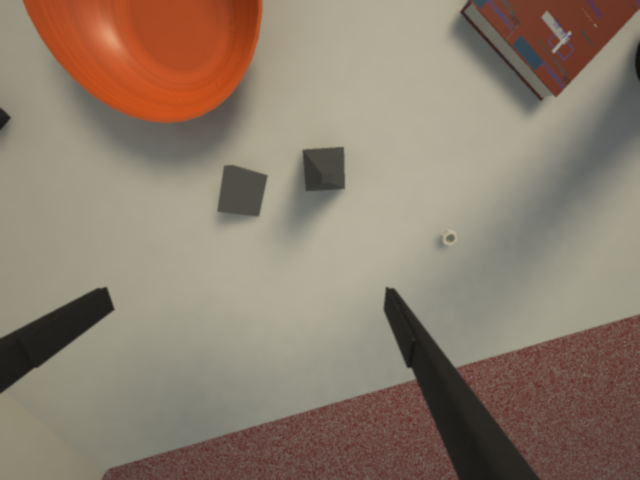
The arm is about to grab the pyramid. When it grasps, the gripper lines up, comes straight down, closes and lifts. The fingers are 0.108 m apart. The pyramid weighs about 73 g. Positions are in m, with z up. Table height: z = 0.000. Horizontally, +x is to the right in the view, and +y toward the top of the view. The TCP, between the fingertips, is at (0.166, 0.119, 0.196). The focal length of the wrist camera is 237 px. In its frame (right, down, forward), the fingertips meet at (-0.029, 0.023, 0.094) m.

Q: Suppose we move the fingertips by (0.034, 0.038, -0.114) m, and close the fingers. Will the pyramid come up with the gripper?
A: Yes

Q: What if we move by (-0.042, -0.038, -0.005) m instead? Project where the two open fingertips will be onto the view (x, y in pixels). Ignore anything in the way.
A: (55, 361) and (285, 361)

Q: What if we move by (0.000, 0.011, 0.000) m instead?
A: (103, 274) and (386, 274)

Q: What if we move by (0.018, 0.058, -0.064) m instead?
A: (205, 146) and (396, 146)
